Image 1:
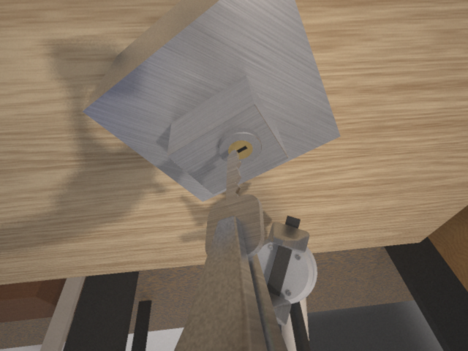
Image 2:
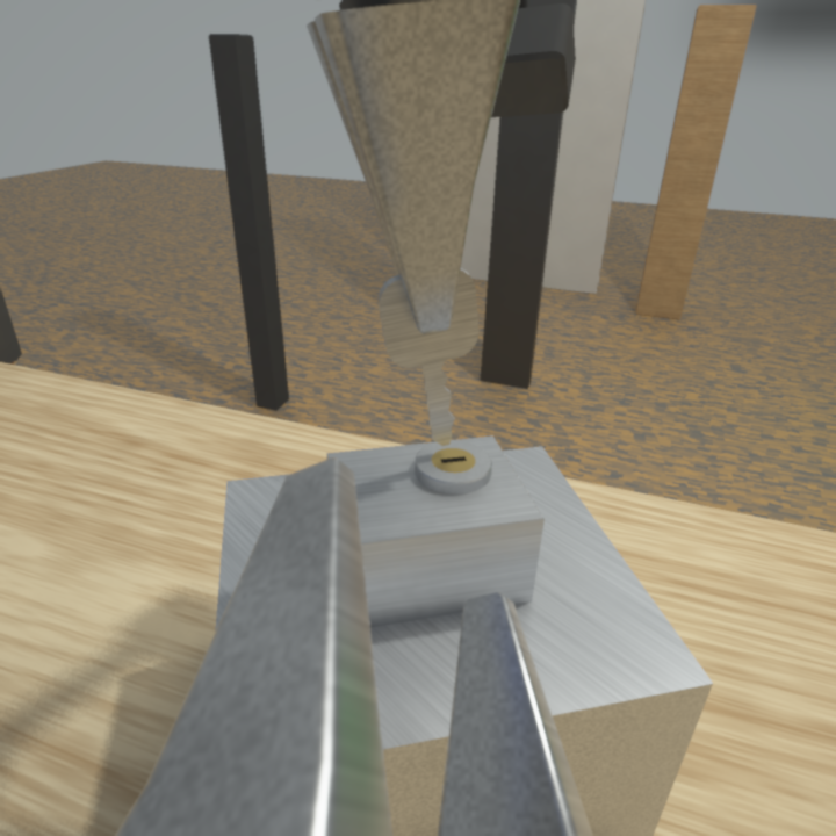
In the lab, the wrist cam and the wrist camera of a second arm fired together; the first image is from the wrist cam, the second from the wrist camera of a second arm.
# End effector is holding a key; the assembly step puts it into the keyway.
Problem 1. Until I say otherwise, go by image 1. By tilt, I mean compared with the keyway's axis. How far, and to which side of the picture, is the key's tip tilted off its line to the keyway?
7.3° to the right
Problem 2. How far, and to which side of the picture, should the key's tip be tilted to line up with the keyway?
7.3° to the left
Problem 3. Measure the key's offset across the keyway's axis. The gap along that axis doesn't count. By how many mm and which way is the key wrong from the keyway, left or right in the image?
3.1 mm left
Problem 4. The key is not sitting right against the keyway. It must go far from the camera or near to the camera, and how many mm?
Far from the camera, by 3.1 mm.
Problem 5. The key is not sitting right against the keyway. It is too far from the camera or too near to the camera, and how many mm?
Too near to the camera, by 3.1 mm.
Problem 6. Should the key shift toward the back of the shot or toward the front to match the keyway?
Toward the back
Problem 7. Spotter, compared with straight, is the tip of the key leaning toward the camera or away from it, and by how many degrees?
Toward the camera, 5.3°
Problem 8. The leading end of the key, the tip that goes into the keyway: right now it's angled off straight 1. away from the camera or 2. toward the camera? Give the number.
2
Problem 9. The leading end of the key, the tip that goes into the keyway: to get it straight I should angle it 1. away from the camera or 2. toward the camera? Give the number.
1
